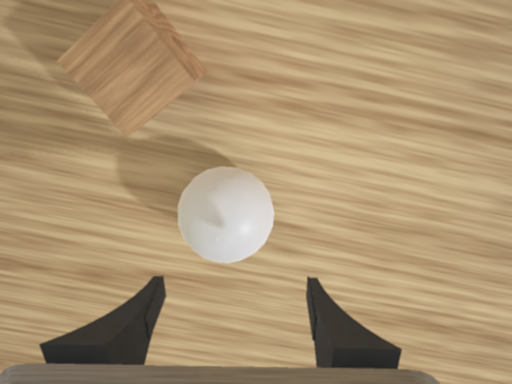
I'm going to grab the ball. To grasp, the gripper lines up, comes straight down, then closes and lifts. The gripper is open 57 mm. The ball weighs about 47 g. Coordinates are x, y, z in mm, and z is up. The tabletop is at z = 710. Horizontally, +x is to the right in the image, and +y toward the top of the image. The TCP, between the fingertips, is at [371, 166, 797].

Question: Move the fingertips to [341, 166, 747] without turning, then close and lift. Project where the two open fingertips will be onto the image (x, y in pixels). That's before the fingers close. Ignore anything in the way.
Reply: [133, 223] and [239, 223]

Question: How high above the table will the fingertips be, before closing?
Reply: 37 mm

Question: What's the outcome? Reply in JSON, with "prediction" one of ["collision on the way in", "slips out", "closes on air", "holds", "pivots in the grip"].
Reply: {"prediction": "collision on the way in"}

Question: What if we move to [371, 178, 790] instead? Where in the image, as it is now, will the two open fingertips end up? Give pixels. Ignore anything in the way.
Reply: [166, 252] and [306, 253]

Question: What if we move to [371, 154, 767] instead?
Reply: [183, 265] and [298, 266]

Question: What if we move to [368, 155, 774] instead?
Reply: [174, 272] and [294, 273]

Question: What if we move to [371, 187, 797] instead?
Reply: [159, 241] and [309, 242]

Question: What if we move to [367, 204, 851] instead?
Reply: [66, 308] and [326, 311]

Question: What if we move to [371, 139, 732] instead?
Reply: [198, 251] and [292, 251]

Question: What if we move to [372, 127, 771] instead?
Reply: [188, 313] and [298, 314]
